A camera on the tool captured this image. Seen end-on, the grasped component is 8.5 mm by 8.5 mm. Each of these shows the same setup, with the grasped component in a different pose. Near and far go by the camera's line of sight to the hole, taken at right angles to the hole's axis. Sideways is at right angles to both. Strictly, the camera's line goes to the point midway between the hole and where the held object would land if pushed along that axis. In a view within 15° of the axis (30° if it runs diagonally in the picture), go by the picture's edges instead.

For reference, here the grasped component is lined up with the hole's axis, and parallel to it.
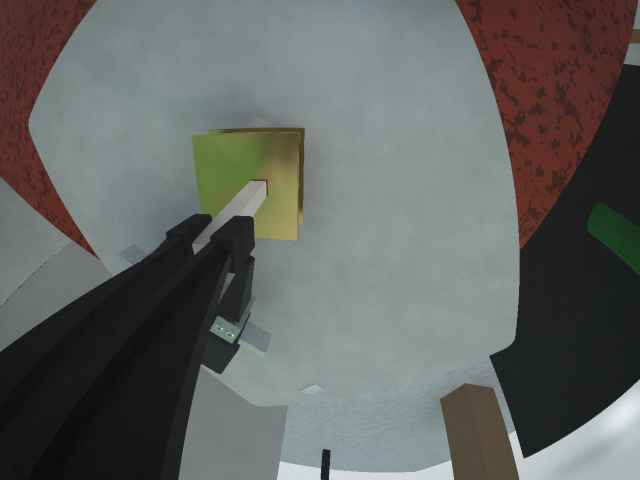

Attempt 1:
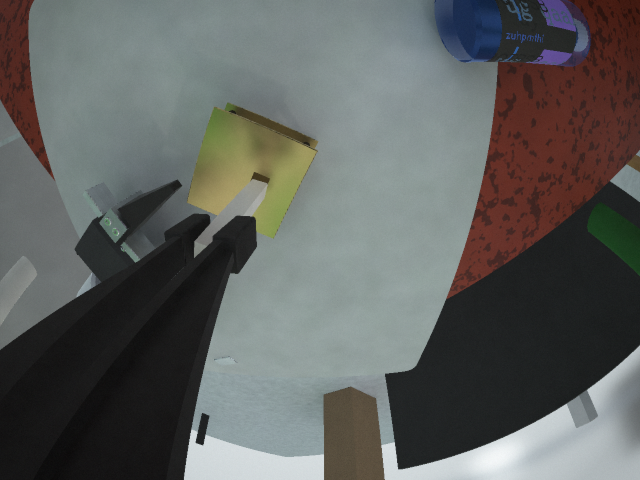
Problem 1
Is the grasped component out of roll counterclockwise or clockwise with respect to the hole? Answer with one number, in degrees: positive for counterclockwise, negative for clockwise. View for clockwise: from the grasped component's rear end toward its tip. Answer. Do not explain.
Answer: 10

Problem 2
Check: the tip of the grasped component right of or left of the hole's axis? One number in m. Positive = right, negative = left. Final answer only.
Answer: 0.001

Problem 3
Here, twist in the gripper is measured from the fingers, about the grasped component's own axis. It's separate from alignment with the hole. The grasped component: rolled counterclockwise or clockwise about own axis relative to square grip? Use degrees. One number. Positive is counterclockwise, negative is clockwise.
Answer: -15

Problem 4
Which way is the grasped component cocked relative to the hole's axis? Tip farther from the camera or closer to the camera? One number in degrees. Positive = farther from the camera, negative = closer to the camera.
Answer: 1

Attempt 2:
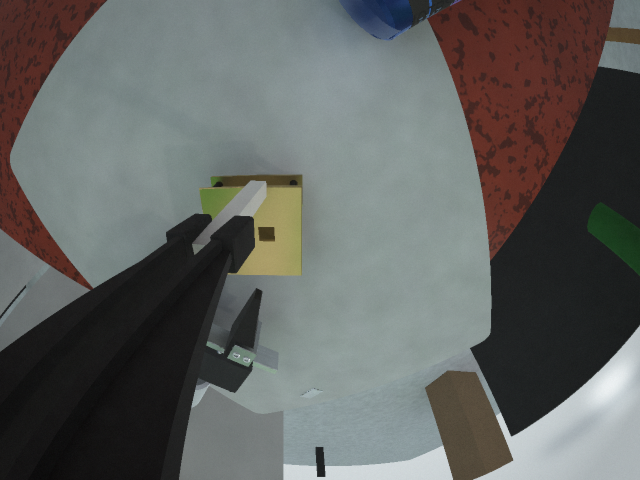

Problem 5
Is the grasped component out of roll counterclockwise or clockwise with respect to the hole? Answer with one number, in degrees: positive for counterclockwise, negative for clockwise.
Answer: -1

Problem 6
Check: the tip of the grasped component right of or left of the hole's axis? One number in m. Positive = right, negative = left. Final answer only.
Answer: -0.012

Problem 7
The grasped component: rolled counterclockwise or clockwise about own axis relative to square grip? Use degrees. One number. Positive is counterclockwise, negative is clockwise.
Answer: -1

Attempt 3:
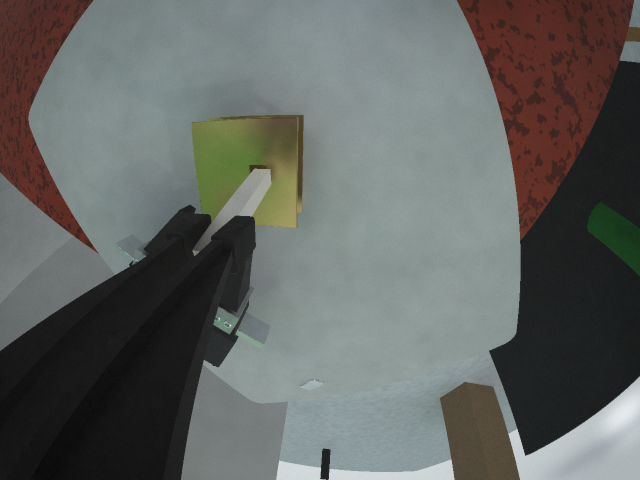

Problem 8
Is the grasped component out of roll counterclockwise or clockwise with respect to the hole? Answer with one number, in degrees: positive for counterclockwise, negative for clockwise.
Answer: 0

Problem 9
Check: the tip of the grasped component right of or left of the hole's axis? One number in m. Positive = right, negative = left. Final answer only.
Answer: 0.004

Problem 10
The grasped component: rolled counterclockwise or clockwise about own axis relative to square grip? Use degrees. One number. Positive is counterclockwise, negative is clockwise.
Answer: 0

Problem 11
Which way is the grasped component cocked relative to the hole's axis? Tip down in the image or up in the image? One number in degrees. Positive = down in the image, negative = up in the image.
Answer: -8

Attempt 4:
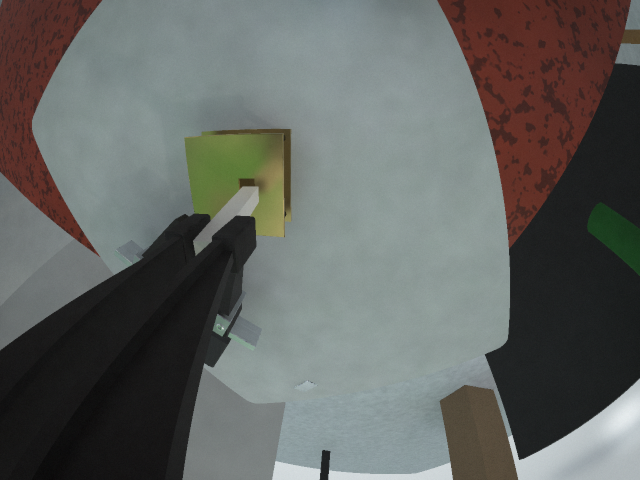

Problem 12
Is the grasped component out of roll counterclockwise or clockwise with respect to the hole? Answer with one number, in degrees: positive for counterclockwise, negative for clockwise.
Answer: -1

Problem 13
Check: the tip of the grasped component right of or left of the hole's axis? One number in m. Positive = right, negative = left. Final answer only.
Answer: 0.005

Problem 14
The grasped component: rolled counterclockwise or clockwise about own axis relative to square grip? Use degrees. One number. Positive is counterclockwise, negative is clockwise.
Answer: -1

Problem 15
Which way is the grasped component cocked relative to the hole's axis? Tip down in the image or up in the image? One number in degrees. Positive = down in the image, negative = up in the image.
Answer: 3

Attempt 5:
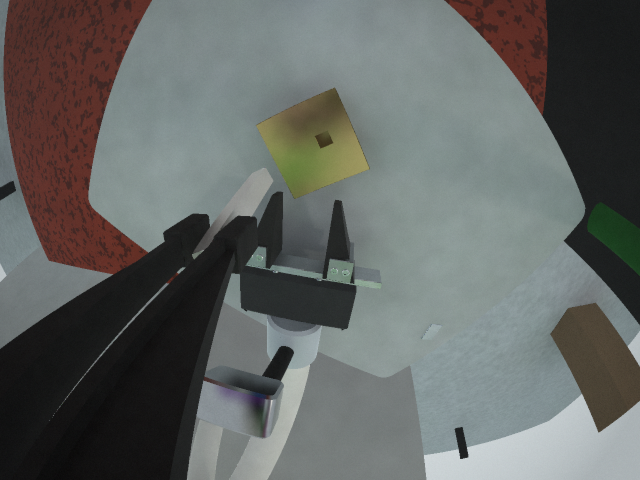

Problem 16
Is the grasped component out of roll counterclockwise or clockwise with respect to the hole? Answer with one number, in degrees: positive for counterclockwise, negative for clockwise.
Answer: 0

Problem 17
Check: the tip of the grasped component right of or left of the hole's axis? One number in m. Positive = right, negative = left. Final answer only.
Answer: -0.028

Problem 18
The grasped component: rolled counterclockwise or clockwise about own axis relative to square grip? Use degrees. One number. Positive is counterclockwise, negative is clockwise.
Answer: 26

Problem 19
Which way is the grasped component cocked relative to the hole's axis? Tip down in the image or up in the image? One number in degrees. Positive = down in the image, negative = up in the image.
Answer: -8

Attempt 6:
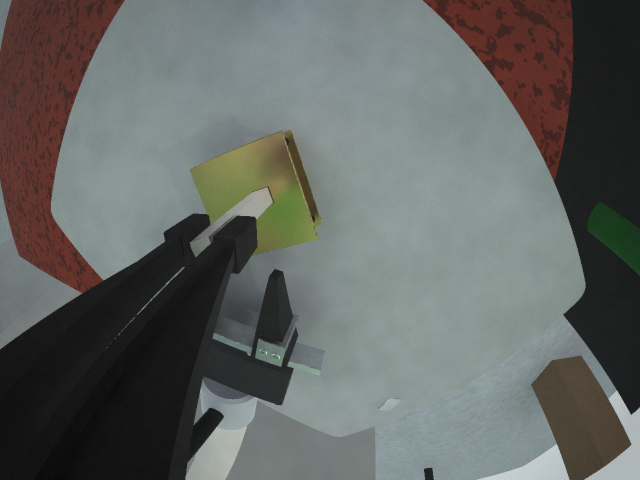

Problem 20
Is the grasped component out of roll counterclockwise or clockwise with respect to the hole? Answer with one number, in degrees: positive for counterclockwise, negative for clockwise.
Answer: 0

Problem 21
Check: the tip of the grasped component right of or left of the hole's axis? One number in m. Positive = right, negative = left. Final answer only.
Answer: 0.000

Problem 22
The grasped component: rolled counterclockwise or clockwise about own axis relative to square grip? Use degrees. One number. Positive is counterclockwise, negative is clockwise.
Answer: 20

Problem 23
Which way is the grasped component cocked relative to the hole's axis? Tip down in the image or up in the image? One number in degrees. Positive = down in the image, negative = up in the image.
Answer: 0

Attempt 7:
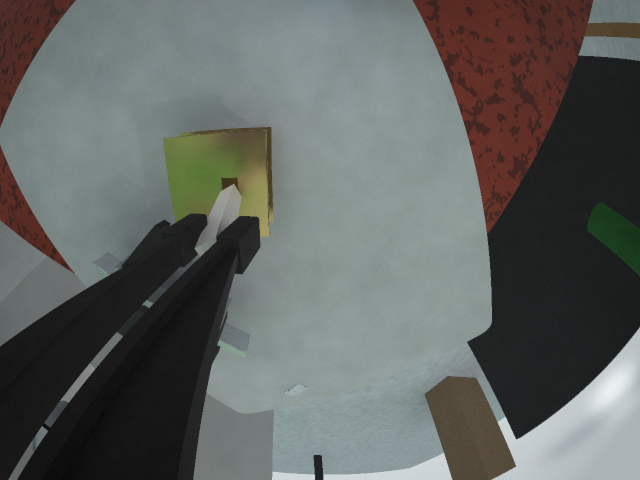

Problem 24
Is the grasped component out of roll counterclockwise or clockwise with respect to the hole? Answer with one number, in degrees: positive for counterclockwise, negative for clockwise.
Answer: 25

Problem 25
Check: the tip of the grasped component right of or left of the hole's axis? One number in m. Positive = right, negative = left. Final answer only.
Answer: 0.001

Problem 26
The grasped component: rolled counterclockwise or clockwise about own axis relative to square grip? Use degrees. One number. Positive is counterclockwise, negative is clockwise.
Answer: 26

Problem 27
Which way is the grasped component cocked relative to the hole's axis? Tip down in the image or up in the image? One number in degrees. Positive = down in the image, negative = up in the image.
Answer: 2
